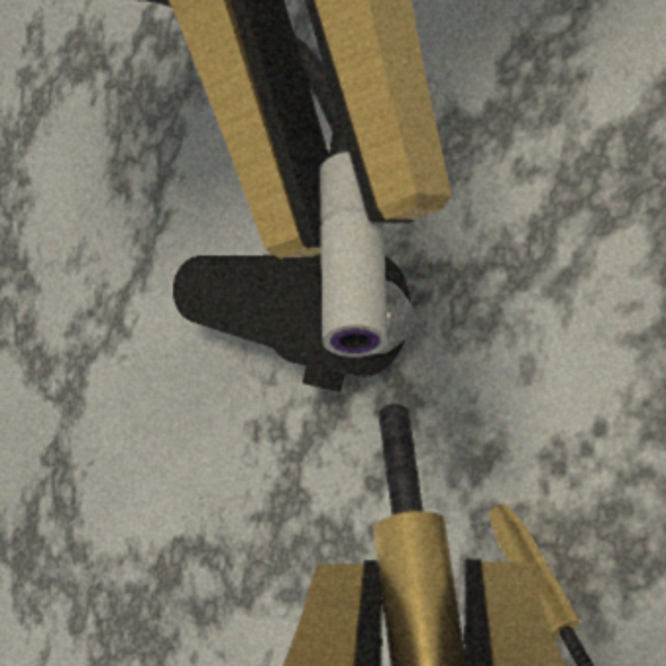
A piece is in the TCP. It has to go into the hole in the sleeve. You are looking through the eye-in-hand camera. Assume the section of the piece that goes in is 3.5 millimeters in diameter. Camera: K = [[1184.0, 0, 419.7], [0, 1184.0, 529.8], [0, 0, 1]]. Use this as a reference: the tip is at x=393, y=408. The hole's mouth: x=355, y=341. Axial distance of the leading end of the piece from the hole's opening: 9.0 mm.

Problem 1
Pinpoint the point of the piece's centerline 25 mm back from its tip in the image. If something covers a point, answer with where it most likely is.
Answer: x=422, y=622
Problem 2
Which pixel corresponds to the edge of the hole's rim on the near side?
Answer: x=354, y=333
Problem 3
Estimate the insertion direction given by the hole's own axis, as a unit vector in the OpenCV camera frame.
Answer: [-0.04, -0.94, 0.34]
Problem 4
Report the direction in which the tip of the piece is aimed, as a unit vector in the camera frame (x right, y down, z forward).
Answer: [-0.13, -0.93, 0.33]
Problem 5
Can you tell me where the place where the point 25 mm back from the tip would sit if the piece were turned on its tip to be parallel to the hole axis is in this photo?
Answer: x=400, y=624
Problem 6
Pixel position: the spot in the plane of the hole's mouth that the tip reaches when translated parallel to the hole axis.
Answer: x=390, y=337
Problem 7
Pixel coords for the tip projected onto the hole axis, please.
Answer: x=356, y=412
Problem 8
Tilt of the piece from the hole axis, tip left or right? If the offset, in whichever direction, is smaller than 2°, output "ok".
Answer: Left
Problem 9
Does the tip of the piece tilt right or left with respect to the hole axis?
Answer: Left
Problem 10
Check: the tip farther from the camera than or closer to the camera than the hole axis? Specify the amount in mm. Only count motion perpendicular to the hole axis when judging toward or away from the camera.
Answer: Closer, 0.7 mm
